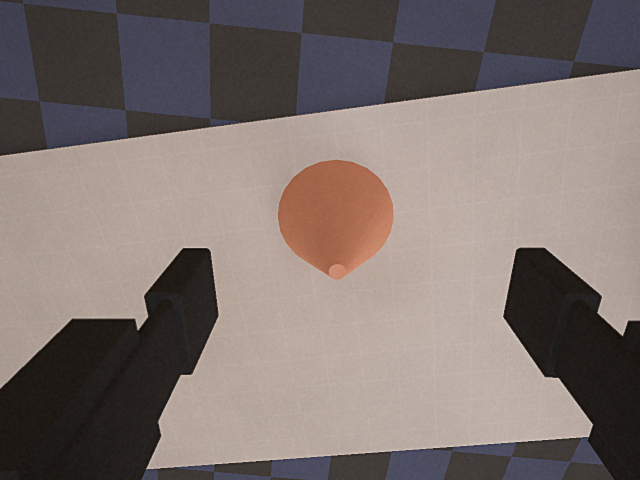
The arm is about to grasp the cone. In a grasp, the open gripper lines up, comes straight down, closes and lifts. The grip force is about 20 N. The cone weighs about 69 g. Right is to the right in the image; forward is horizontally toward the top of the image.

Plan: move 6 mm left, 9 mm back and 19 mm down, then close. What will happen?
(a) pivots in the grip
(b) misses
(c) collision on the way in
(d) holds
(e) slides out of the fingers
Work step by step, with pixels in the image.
Open fingertips: (215, 281) and (469, 281)
Their height above the table: 72 mm
Way in: clear.
Between the pads: nothing. They close 7 mm short of it.
Answer: b
